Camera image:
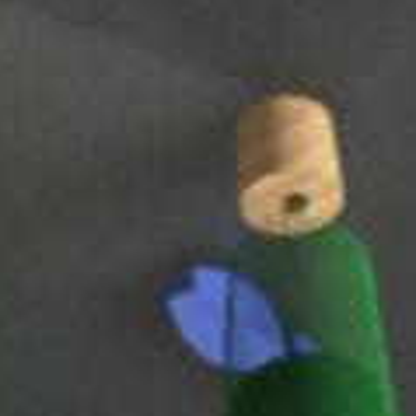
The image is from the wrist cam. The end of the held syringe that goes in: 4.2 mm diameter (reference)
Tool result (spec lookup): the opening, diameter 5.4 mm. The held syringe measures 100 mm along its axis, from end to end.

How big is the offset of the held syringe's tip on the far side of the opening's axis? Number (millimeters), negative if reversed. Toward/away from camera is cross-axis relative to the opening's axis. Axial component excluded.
-0.1
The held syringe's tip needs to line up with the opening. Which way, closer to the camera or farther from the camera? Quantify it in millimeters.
0.1 mm farther
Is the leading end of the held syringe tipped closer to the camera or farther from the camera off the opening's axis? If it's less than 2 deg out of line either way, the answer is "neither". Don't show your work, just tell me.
Farther
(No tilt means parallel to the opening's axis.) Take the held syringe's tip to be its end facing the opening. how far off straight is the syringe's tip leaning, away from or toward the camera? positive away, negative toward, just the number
+19°
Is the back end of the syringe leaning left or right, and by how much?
Left, 2°
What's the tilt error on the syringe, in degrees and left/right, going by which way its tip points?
2° right
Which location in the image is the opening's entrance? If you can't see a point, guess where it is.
[292, 203]
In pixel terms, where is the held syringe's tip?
[294, 206]
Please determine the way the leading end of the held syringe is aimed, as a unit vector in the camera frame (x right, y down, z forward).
[-0.10, -0.50, 0.86]
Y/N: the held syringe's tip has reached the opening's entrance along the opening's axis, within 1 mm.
Yes
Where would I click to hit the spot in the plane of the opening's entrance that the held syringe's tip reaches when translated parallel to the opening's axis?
[294, 202]
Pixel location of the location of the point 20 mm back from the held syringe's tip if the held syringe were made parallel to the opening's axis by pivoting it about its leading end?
[309, 323]
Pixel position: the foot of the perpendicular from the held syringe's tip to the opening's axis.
[292, 207]
